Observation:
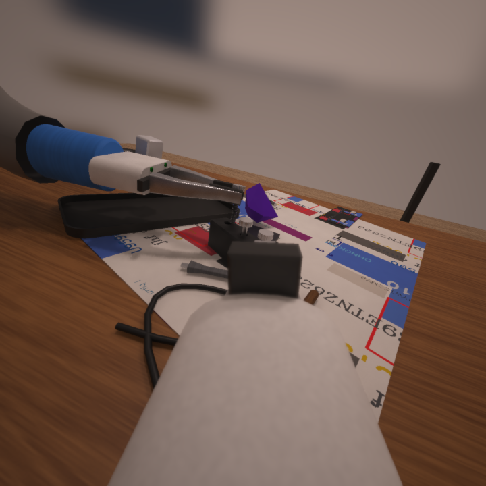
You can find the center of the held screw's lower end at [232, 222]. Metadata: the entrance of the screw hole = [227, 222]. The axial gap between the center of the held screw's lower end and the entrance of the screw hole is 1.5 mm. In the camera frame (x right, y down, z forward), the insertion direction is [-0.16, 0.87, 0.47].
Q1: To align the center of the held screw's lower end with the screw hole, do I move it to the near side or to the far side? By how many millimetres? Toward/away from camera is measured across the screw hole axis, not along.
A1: Unclear from this view: probably between 3 mm to the near side and 10 mm to the far side. I'd look again from closer, or from another side.

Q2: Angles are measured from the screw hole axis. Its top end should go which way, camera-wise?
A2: Toward the camera.

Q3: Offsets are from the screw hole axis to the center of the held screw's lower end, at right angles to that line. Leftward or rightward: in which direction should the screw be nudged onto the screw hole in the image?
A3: Leftward

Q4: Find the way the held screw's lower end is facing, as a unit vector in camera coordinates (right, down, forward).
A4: [-0.18, 0.92, 0.35]

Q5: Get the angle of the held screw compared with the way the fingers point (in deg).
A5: 89°

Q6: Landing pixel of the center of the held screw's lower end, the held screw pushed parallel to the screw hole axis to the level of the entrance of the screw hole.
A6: [232, 224]
